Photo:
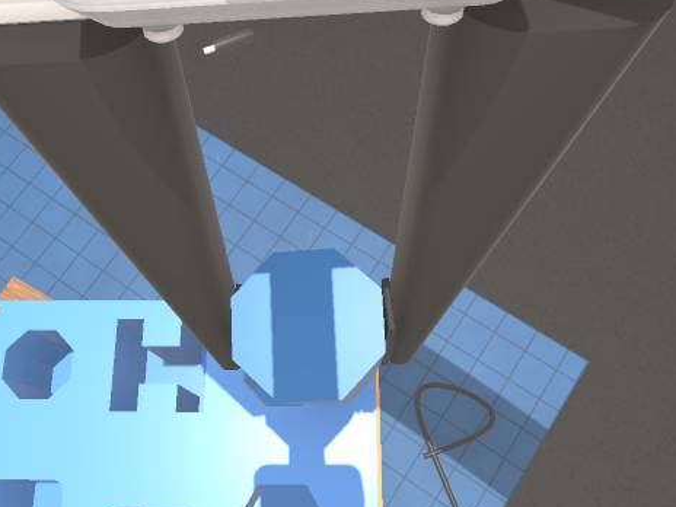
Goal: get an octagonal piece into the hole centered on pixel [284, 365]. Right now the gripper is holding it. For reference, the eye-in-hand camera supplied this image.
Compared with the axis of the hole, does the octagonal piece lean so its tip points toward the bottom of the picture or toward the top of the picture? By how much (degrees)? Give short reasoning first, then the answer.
Tip at (332, 364)
50 mm back along its center line: (326, 354)
If it were straight, that would be at (335, 342)
The difference has a component of 12.5 px toward the bottom of the picture
At about 2.54 px/mm, that's 12.5 / 2.54 = 4.9 mm
Its back end leans asin(4.9 / 50) = 6° that way, so its tip points toward the top of the picture
=> 6° up

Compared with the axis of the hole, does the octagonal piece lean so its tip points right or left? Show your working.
Tip at (332, 364)
50 mm back along its center line: (326, 354)
If it were straight, that would be at (335, 342)
The difference has a component of 9.2 px left
At about 2.6 px/mm, that's 9.2 / 2.6 = 3.5 mm
Its back end leans asin(3.5 / 50) = 4° that way, so its tip points right
=> right

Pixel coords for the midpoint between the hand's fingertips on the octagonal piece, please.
(314, 344)

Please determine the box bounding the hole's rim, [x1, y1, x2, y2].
[244, 326, 323, 404]

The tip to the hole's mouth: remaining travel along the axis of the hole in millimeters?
Can't tell exactly from nearly end-on: roughly 0 to 12 mm. A side view would settle it.

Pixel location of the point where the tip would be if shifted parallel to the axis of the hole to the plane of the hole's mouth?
(332, 365)
